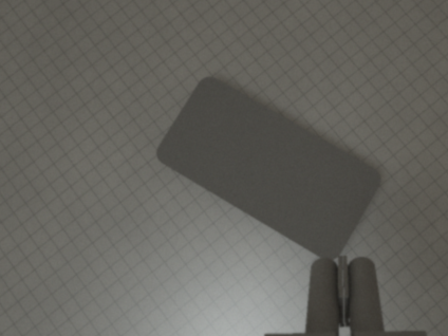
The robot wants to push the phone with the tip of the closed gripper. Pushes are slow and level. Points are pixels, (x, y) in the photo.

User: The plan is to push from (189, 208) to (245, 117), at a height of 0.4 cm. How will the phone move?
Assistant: It slides, and turns clockwise by about 40° (seen from above).
